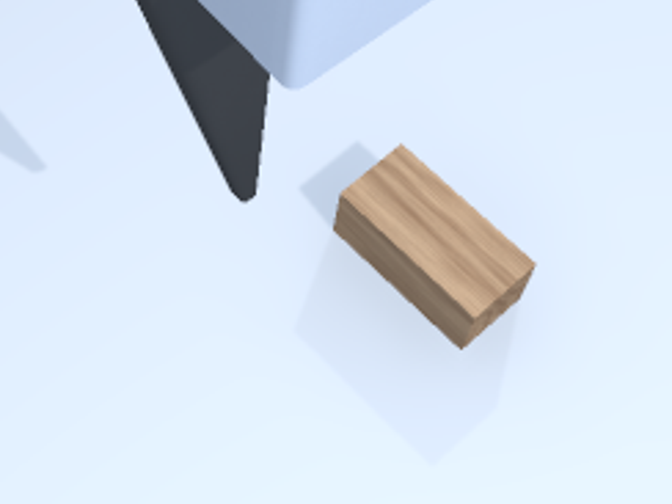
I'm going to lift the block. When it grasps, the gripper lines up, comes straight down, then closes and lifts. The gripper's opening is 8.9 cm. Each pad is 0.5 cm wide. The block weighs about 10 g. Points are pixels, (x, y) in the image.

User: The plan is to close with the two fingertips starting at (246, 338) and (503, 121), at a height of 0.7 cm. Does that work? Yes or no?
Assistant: Yes
